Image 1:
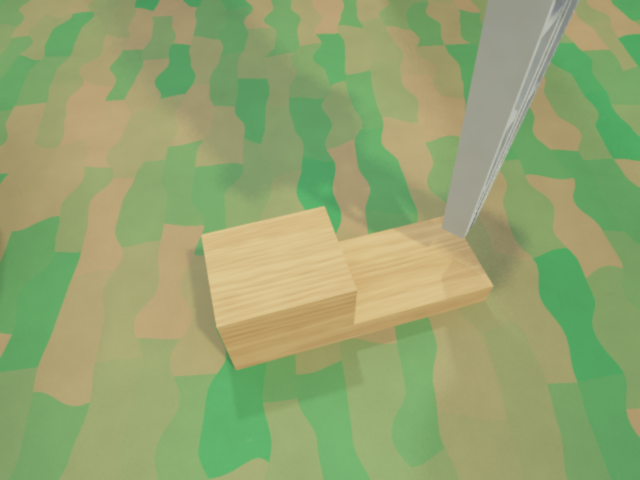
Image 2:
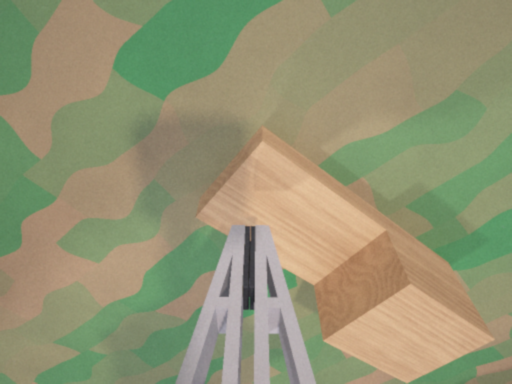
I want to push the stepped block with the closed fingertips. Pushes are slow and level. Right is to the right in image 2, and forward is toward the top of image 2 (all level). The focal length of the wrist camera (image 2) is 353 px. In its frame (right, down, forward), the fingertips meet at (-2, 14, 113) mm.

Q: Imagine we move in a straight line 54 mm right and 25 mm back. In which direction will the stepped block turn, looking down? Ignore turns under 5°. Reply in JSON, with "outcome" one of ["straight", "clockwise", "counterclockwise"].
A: {"outcome": "clockwise"}

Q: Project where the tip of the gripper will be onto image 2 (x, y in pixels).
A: (401, 290)

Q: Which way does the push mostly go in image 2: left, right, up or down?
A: right

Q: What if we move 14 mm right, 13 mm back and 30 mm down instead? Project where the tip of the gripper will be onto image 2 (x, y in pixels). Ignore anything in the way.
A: (286, 212)

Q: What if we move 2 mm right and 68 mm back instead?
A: (255, 355)
